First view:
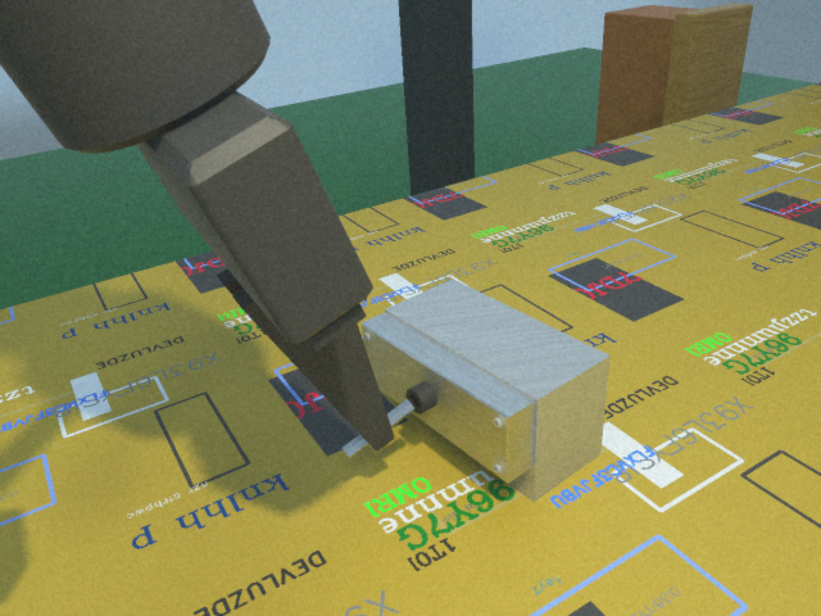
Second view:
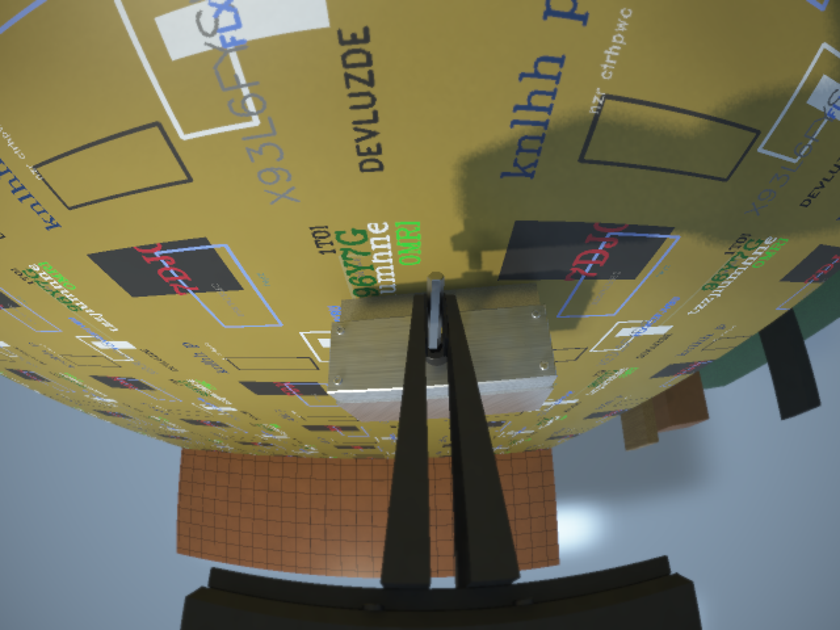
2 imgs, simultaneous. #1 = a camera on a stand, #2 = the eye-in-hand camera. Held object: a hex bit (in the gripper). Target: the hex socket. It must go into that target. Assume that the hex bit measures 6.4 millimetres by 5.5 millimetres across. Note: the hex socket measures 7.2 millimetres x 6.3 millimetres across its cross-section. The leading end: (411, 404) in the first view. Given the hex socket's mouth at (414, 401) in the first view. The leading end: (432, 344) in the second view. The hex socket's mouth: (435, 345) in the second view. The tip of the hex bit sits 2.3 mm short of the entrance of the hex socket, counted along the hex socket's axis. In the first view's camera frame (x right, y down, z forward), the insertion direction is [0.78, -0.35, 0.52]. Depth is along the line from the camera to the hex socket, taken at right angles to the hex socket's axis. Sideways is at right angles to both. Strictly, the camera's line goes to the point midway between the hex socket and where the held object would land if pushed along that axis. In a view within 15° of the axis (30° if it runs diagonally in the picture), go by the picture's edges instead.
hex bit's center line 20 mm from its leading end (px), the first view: (377, 430)
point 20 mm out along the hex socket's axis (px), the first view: (380, 420)
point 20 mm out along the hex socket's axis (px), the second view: (430, 326)
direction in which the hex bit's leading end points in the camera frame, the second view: [0.00, 0.71, 0.70]
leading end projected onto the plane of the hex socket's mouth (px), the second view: (433, 346)
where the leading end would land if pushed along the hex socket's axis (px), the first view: (415, 402)

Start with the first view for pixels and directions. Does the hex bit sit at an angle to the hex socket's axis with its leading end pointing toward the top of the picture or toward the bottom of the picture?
up

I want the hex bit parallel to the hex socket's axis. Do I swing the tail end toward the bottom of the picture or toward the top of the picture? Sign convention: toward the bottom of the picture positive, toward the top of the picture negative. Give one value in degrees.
-8

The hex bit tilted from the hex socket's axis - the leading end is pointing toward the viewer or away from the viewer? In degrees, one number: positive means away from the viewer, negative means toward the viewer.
-20
